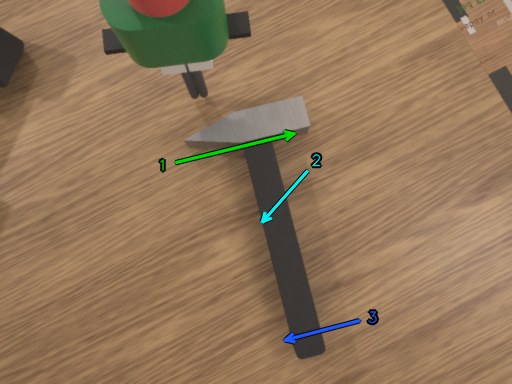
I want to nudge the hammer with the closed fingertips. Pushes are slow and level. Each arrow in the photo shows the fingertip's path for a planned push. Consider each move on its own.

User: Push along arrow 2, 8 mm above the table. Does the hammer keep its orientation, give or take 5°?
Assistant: No

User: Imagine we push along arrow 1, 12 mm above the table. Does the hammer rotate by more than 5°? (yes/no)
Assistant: yes
